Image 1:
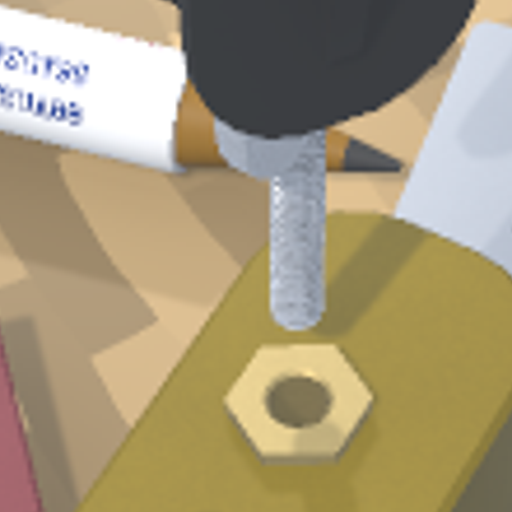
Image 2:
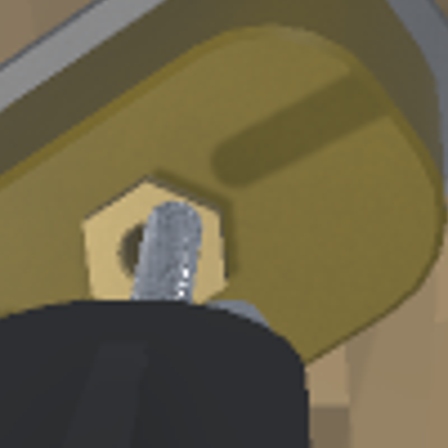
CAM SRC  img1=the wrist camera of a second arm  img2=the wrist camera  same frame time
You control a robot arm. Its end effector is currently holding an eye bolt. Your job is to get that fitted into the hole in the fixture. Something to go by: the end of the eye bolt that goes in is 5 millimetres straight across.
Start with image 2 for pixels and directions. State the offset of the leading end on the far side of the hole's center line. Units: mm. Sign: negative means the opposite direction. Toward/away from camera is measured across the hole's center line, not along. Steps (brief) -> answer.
Image 2: leading end at [174, 225], hole at [154, 255]
Image 1: leading end at [296, 310], hole at [298, 398]
Let g be the gap along the axis, d the offset away from image 2's camera, and s the offset to the right in image 2
s ≈ 1.0 mm
In image 2 it looks -2.9 mm out along the axis: 0.4 g + 0.92 d - 0.01 s = -2.9
In image 1 it looks 8.2 mm out along the axis: 0.56 g - 0.82 d + 0.12 s = 8.2
Solving: g = 6.0 mm, d = -5.8 mm
=> -5.8

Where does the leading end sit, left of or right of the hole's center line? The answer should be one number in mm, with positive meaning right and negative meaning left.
1.0
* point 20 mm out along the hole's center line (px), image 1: [292, 270]
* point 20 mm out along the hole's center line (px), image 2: [127, 349]
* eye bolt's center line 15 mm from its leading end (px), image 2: [161, 296]
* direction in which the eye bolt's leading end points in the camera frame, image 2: [0.00, -0.29, 0.96]
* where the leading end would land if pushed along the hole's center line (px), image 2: [181, 200]
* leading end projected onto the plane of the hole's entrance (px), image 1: [298, 347]
